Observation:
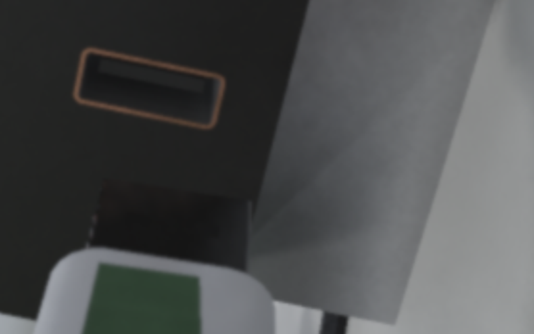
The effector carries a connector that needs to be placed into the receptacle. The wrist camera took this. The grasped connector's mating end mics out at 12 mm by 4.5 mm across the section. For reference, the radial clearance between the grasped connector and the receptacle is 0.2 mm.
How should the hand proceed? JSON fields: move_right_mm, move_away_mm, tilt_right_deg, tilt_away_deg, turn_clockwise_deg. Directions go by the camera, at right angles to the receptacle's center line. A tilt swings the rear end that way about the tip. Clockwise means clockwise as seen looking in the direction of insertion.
{"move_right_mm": -3.3, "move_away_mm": -3.9, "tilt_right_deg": 2, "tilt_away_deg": 3, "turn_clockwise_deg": 4}
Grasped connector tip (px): (174, 212)
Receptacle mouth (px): (149, 88)
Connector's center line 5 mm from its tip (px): (169, 246)
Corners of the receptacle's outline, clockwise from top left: (86, 50), (222, 78), (210, 126), (77, 98)
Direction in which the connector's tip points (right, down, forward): [0.08, -0.24, 0.97]

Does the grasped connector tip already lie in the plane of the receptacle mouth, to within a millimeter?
No
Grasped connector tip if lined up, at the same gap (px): (137, 165)
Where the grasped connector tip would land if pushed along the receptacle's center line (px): (181, 131)
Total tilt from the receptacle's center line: 3°
